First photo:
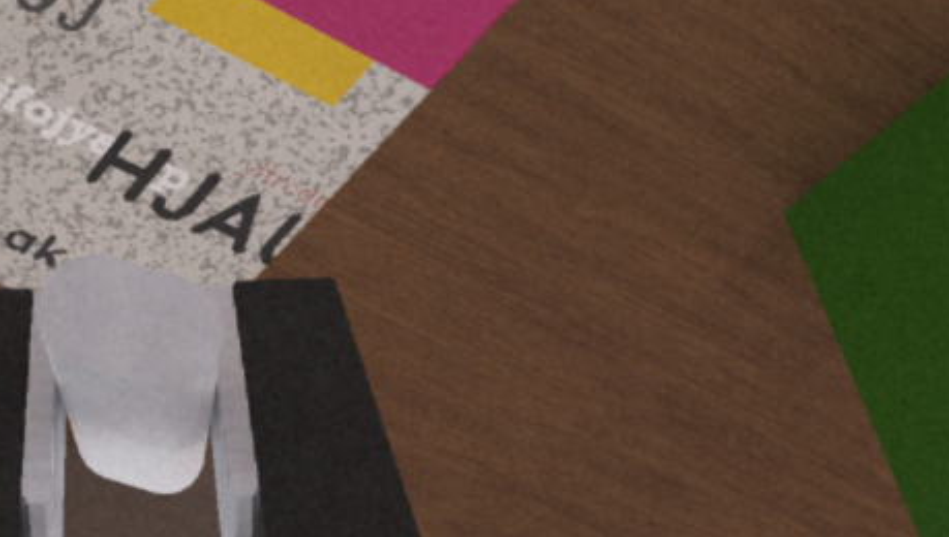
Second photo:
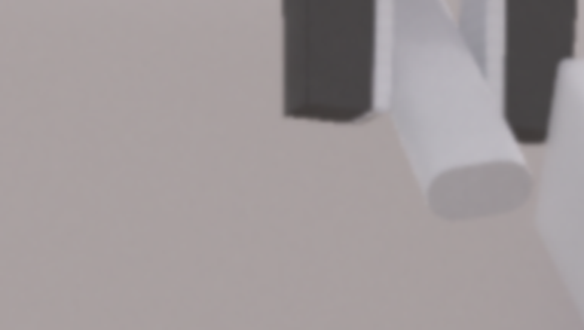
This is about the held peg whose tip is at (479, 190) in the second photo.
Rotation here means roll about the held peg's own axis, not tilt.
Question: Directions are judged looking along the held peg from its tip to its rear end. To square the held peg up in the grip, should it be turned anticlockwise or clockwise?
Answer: clockwise
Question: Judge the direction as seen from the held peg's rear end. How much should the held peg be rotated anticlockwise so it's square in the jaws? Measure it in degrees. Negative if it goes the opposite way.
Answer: 19
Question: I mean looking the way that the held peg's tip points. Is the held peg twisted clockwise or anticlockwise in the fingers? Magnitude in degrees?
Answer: clockwise, 19°
